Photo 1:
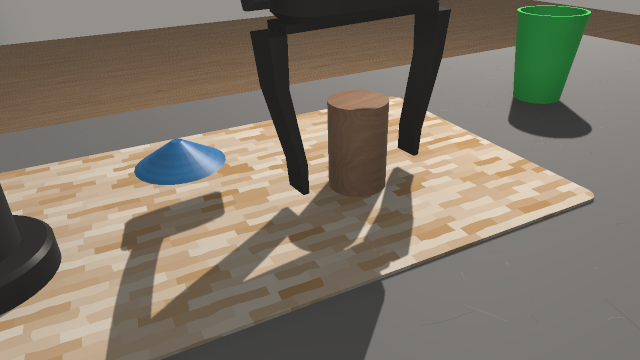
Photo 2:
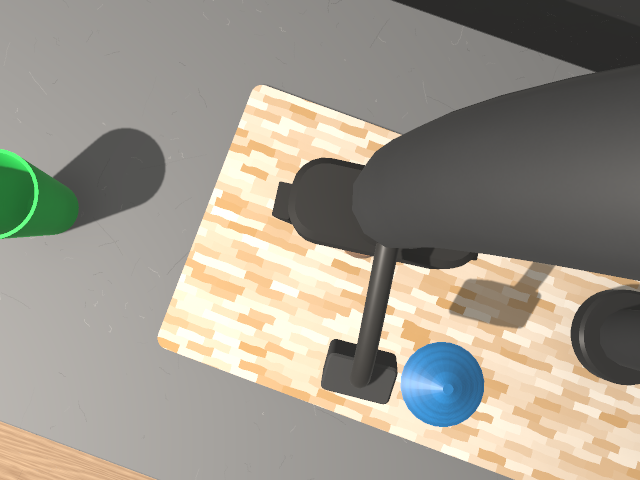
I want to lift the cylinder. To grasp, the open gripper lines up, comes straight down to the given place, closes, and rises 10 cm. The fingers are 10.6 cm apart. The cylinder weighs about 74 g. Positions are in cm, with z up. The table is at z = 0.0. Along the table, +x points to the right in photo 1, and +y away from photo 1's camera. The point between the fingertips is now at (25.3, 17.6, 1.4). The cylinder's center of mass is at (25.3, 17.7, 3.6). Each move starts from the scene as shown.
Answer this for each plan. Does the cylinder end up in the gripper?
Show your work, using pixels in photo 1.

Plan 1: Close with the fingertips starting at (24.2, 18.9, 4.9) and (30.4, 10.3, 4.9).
Open fingertips: (343, 122) and (445, 169)
Their height above the table: 4.9 cm
Way in: a finger hits the cylinder at (353, 92).
Answer: No.

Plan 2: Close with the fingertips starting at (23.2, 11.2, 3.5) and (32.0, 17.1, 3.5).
Open fingertips: (332, 184) and (443, 145)
Their height above the table: 3.5 cm
Way in: clear.
Between the pads: nothing. They close 0.9 cm to the side of it.
Answer: No.

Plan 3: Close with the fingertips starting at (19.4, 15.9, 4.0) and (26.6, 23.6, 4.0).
Open fingertips: (280, 150) and (367, 112)
Their height above the table: 4.0 cm
Way in: clear.
The fingers overlap it by 3.2 cm from their tips.
They meet a corner or a slope.
That's too steep for friction to hold.
Answer: No.

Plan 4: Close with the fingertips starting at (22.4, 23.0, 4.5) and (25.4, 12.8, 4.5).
Open fingertips: (320, 110) and (364, 160)
Their height above the table: 4.5 cm
Way in: clear.
The fingers overlap it by 2.7 cm from their tips.
Width at the pads: 4.6 cm
Once gripped, the pads press on it about 10° from head-on.
Weight: about 74 g
Center of mass: (357, 143), 1.4 cm horizontally from the middle of where it's gripped
The pads can hold that.
Answer: Yes.

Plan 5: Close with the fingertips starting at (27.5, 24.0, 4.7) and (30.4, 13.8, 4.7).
Open fingertips: (376, 102) and (433, 150)
Their height above the table: 4.7 cm
Way in: clear.
Between the pads: nothing. They close 0.4 cm to the side of it.
Answer: No.
